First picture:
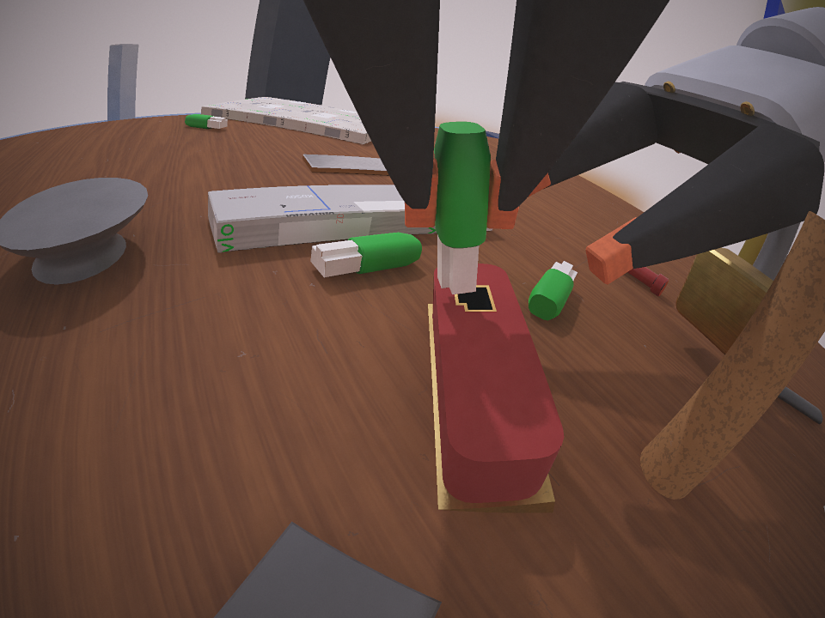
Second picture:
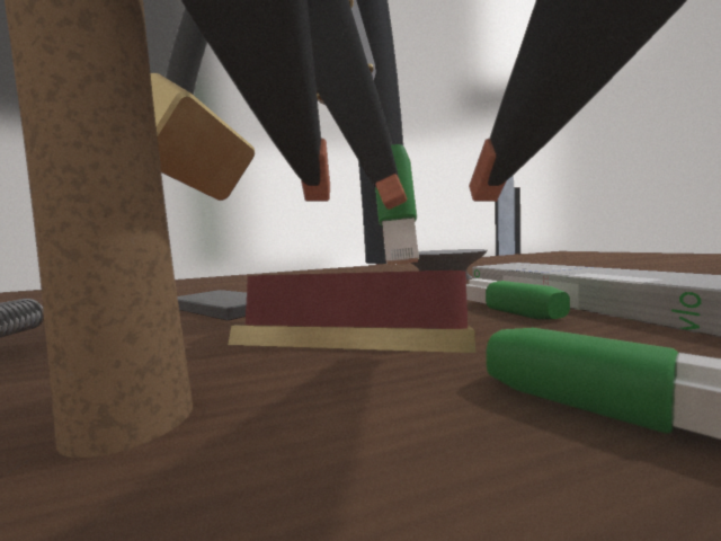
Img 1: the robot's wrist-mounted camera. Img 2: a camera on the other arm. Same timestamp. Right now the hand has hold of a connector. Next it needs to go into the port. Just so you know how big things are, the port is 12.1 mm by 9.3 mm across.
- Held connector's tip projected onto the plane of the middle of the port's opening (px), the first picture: (457, 298)
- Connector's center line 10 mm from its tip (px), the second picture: (399, 235)
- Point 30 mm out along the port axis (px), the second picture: (399, 191)
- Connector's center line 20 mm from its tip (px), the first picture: (460, 217)
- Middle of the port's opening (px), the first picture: (477, 298)
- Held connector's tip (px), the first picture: (458, 281)
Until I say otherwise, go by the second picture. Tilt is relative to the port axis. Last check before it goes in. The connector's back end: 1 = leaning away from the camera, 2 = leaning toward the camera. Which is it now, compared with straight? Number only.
1
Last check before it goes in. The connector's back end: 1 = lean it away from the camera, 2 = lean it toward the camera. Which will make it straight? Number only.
2
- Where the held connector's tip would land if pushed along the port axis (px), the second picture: (402, 277)
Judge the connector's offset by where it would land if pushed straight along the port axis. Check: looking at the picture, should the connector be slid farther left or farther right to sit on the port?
Farther left
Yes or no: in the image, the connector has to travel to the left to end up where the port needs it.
Yes
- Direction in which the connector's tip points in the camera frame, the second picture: [0.08, 0.98, -0.19]
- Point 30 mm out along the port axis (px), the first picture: (487, 199)
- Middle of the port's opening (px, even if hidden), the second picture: (400, 275)
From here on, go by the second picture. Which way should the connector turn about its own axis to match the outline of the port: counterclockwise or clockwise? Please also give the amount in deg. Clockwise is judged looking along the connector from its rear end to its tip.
9° clockwise
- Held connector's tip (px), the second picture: (402, 261)
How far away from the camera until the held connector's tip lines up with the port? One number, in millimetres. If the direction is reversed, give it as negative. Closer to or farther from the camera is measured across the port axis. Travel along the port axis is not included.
-5.9
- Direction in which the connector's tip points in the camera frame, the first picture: [0.04, 0.76, 0.65]
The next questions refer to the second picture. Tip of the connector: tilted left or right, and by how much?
Right by 5°
